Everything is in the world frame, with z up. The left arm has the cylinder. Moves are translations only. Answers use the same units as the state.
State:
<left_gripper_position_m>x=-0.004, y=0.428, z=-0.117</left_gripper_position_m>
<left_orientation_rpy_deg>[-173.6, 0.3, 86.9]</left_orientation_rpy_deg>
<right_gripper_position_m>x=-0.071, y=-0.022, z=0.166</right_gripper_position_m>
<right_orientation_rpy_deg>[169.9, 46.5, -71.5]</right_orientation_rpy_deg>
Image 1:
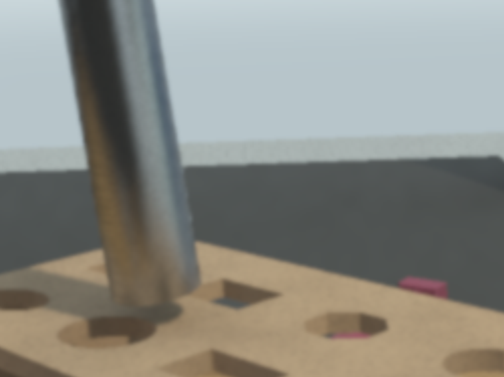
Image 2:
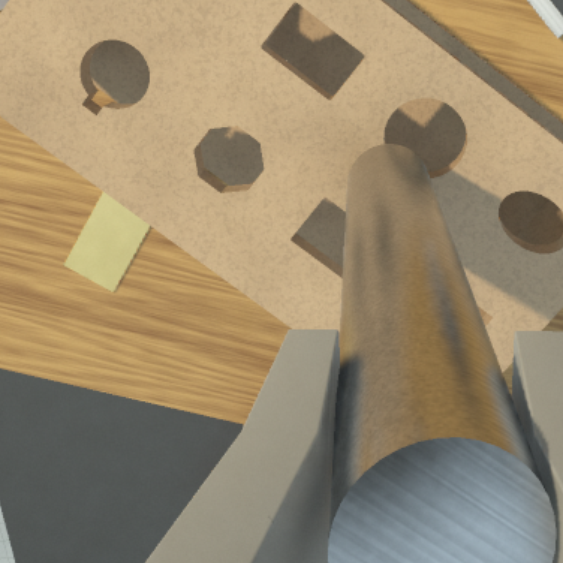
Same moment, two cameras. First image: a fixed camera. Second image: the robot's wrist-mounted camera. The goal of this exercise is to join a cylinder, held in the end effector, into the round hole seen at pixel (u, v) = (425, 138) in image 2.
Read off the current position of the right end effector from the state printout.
x=-0.071, y=-0.022, z=0.166
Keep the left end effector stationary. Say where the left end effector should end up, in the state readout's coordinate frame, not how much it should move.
x=-0.004, y=0.428, z=-0.117
